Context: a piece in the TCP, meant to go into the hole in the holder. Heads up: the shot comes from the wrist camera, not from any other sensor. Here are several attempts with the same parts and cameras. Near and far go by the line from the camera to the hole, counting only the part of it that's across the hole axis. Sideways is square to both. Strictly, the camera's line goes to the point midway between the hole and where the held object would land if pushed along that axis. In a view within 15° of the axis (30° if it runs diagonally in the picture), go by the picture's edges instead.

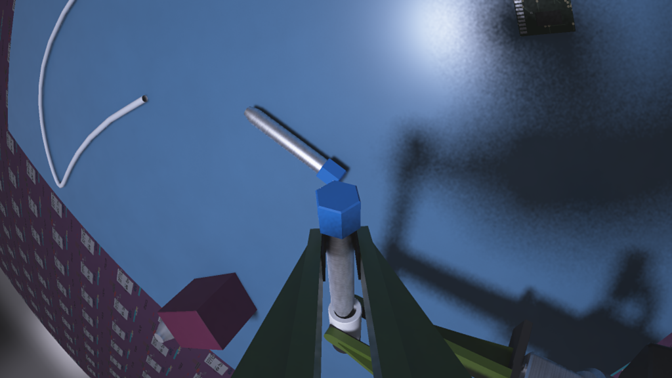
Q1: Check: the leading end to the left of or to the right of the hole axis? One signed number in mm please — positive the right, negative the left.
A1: -1.0

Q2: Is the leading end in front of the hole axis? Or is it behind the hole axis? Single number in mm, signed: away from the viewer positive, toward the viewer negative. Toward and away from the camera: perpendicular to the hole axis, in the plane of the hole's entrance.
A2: -1.8

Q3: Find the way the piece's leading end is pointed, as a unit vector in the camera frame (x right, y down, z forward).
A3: [0.04, 0.73, 0.68]

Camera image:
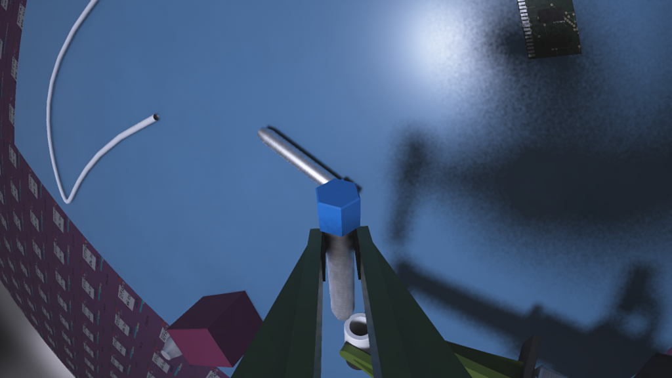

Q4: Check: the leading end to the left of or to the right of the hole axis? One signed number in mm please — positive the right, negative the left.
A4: -8.2

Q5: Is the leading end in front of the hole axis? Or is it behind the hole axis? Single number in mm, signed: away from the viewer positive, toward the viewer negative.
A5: 0.8

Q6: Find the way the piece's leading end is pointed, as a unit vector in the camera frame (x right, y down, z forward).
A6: [0.04, 0.76, 0.65]

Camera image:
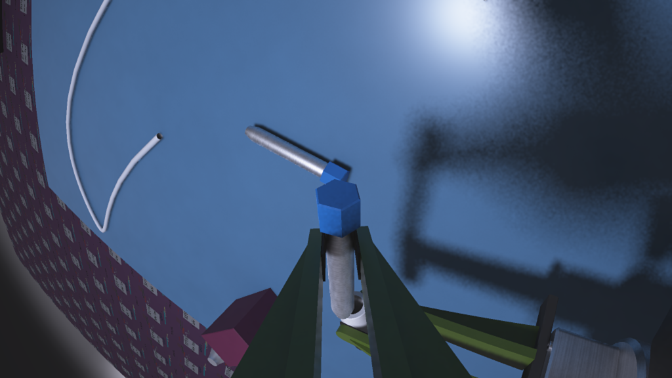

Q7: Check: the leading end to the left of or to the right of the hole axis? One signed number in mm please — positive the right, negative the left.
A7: -5.5

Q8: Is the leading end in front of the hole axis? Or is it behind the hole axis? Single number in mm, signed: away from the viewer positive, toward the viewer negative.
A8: -3.4

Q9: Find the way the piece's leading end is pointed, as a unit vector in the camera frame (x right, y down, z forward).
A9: [0.04, 0.75, 0.66]

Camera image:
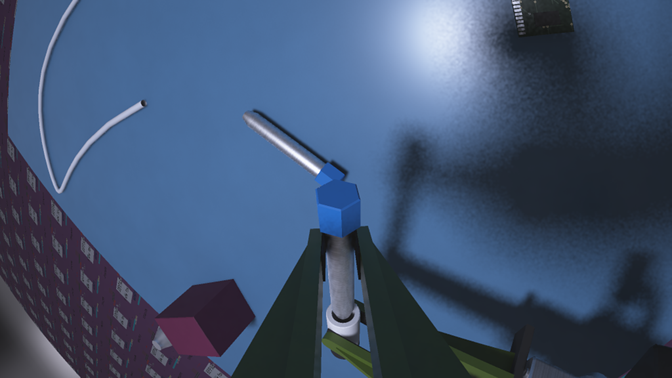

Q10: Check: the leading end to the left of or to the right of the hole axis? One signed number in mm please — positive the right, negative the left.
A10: 0.0

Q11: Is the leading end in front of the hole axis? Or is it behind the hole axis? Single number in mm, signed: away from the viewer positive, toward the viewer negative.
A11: 0.0

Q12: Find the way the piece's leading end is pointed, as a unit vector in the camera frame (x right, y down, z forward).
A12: [0.04, 0.75, 0.66]

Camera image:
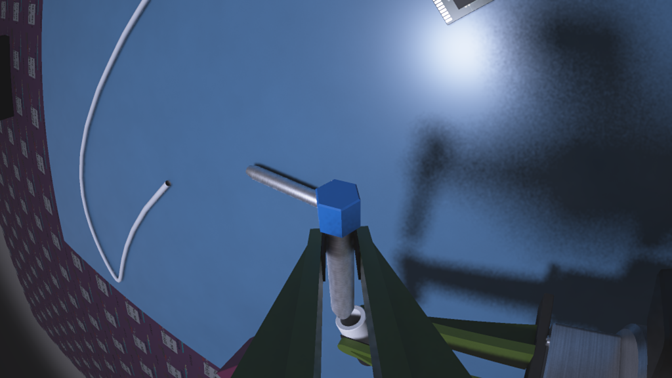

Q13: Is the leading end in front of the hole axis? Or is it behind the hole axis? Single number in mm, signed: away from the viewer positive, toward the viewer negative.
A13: -5.5

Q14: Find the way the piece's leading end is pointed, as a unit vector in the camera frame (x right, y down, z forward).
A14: [0.04, 0.75, 0.66]

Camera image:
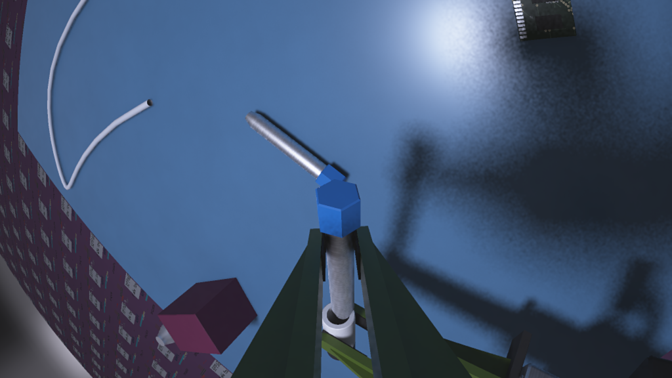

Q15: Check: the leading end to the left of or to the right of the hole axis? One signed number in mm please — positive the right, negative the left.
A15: 2.4

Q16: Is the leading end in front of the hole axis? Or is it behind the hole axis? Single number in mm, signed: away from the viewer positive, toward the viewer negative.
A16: -0.2

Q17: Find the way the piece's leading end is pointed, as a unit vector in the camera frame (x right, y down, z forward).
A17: [0.04, 0.75, 0.66]

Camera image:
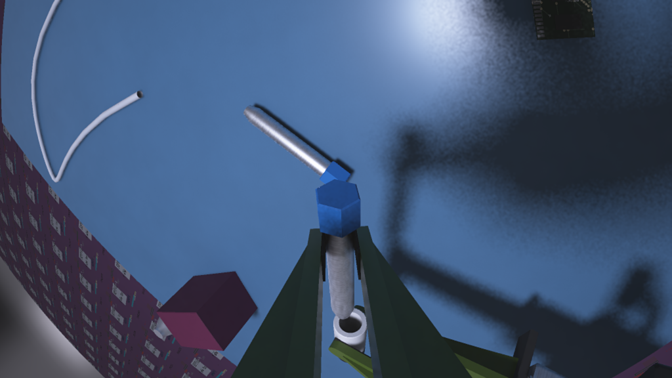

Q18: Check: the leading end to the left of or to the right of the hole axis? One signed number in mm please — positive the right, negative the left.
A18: -3.4

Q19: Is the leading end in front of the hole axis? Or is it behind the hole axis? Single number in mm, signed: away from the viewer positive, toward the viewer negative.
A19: 4.4

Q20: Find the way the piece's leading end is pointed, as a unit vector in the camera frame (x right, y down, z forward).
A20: [0.04, 0.75, 0.66]
